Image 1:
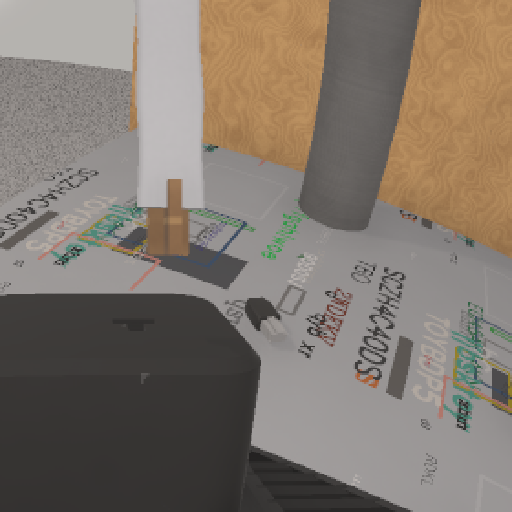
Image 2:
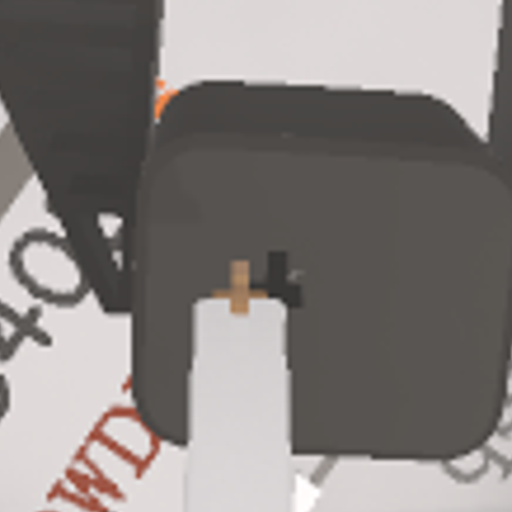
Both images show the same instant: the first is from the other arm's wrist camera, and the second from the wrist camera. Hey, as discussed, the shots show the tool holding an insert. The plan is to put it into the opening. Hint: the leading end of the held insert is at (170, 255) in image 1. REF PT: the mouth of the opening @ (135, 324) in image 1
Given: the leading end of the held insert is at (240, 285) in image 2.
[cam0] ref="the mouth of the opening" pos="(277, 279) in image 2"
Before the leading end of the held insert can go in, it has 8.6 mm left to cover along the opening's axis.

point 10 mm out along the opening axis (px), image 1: (137, 239)
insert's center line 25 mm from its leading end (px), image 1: (168, 41)
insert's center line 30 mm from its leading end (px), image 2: (239, 471)
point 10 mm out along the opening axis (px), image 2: (280, 310)
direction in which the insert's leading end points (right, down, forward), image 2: [0.02, -0.58, 0.81]
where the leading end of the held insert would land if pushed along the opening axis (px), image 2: (239, 259)
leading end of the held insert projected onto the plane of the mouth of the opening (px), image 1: (167, 328)

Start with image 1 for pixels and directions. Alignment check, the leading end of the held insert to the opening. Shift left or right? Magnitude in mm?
left, 4 mm

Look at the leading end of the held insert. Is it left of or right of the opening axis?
right

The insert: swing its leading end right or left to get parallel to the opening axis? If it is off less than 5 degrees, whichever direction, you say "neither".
neither

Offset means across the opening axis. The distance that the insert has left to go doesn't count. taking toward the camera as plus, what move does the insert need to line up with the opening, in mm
-1 mm

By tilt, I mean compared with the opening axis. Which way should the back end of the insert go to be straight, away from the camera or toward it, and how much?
Toward the camera, 9.2 degrees.

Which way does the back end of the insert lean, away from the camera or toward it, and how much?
Away from the camera, 9.2 degrees.
